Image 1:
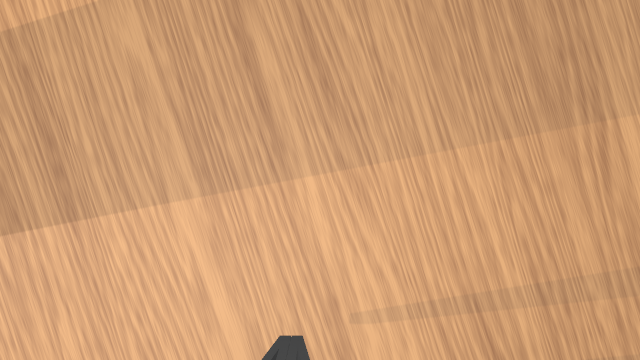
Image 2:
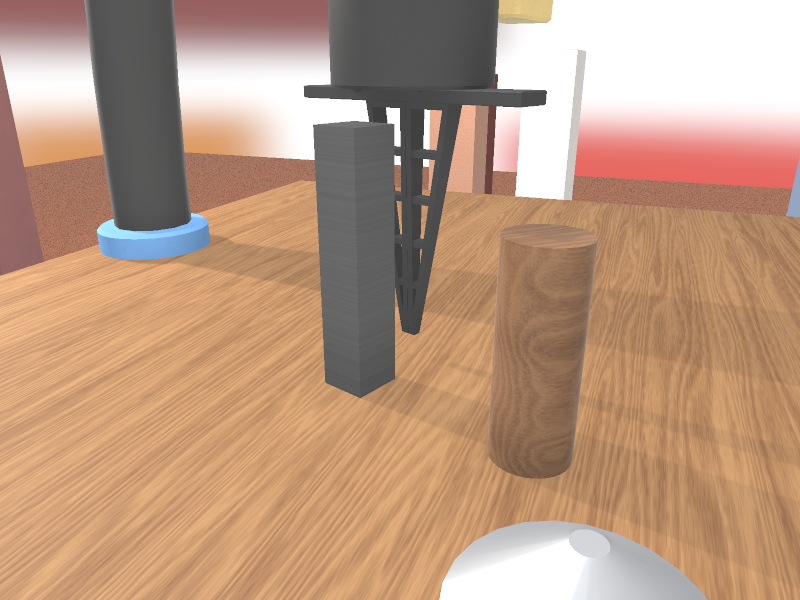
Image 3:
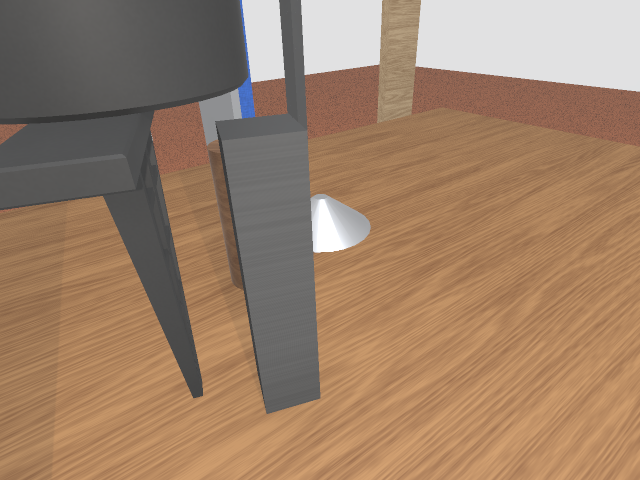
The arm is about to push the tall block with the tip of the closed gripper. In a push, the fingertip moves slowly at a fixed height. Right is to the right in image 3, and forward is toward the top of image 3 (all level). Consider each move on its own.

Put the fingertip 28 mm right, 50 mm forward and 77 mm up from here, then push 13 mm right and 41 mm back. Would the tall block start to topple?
Yes.

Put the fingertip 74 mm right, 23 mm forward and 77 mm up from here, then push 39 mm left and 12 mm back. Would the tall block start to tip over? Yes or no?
Yes

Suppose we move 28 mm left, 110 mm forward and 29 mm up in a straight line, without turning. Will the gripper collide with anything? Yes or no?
No

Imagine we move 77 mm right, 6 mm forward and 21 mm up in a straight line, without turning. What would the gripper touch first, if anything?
The tall block
